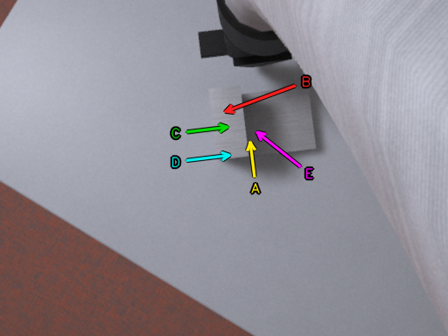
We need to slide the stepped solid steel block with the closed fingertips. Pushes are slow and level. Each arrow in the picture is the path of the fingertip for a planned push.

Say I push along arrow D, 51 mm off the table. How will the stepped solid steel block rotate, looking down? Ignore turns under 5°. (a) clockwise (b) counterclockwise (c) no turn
b
